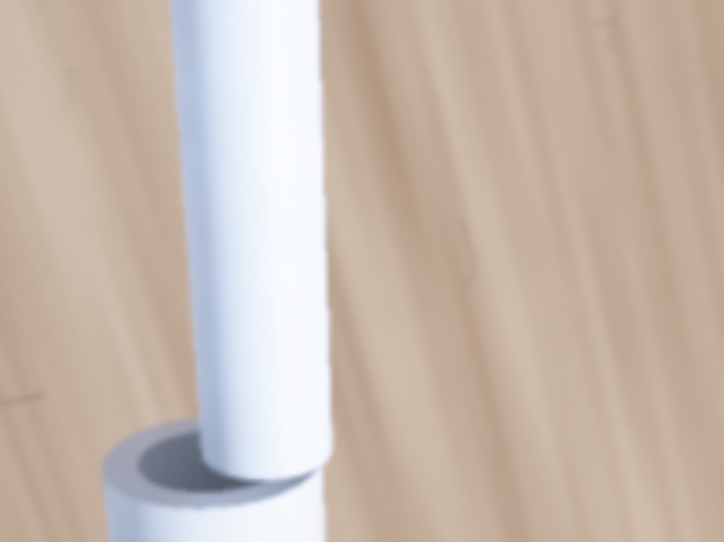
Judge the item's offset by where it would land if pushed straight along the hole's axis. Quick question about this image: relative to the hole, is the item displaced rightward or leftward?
It's displaced rightward.

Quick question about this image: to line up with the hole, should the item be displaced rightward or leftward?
It should be displaced leftward.
